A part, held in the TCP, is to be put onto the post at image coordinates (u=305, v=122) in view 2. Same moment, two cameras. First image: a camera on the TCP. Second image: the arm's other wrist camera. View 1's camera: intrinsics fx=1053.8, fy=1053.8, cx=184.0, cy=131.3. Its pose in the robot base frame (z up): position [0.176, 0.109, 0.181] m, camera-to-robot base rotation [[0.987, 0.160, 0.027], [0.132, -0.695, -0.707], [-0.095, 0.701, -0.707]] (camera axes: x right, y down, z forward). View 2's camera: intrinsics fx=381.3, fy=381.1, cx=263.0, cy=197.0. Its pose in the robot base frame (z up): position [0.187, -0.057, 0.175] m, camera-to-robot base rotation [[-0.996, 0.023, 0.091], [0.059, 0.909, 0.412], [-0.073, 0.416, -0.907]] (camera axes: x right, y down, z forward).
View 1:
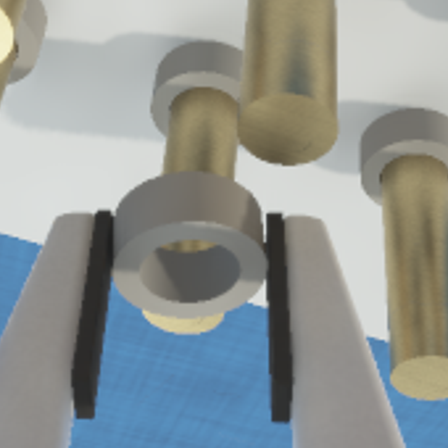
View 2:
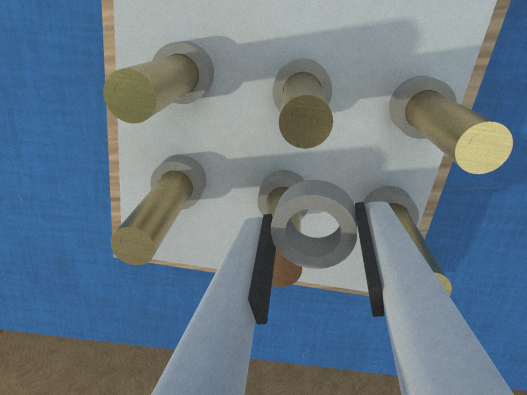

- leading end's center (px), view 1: (187, 221)
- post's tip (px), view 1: (182, 309)
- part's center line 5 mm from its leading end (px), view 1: (189, 247)
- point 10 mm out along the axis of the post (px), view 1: (176, 361)
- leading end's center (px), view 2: (315, 215)
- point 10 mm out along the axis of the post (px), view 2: (306, 132)
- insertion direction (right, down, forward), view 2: [0.07, -0.42, 0.91]
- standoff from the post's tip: 2 mm
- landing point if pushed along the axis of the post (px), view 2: (315, 211)
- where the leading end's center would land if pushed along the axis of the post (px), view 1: (189, 208)
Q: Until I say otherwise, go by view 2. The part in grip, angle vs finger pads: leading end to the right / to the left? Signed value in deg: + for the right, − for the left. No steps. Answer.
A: 4
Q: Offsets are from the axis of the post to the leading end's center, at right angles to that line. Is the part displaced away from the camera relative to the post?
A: Yes
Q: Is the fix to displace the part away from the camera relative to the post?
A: No
